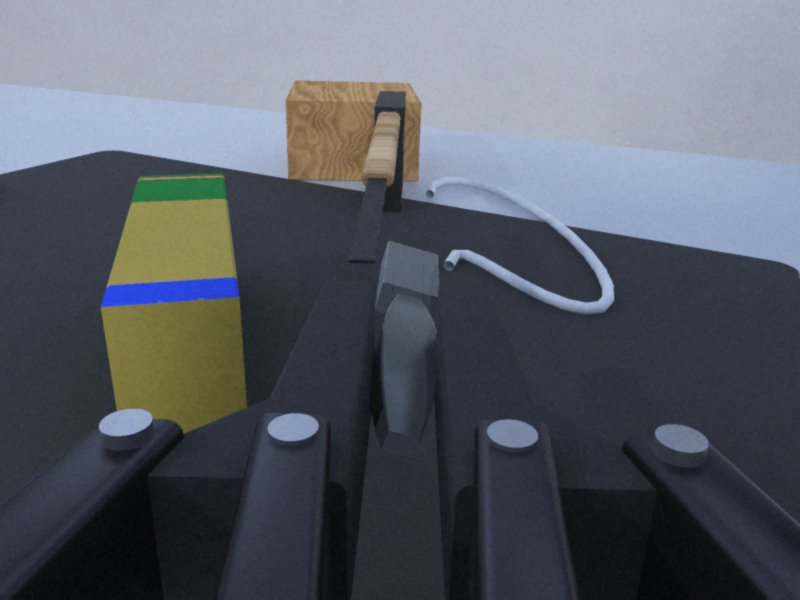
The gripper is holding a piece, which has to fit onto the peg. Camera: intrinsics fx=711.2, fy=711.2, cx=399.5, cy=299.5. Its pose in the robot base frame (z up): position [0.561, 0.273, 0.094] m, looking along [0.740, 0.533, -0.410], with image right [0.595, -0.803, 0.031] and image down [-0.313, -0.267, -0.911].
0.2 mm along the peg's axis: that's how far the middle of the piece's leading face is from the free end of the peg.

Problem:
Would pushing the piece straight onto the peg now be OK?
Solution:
No. Roll the piece 15° counterclockwise, as seen from its rear end. Shift the piece 9.6 mm left and 1.5 mm farther from the camera. Then slide it straight on.

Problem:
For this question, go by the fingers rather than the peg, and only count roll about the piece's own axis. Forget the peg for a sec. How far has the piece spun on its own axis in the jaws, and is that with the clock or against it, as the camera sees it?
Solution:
15 degrees with the clock

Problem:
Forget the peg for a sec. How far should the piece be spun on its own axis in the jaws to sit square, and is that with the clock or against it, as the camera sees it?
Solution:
15 degrees against the clock

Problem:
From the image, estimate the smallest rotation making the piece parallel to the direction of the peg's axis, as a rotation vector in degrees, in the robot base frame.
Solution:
[0, 1, 0]

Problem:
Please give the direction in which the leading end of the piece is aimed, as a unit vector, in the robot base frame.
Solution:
[0.82, 0.57, 0.01]

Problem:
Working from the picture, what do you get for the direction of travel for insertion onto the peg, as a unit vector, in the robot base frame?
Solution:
[0.81, 0.58, 0.00]
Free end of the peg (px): [361, 261]
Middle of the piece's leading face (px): [409, 259]
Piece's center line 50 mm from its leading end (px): [403, 392]
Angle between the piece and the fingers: 3°
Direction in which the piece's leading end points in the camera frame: [0.03, -0.42, 0.91]
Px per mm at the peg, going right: 4.9
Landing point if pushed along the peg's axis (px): [409, 259]
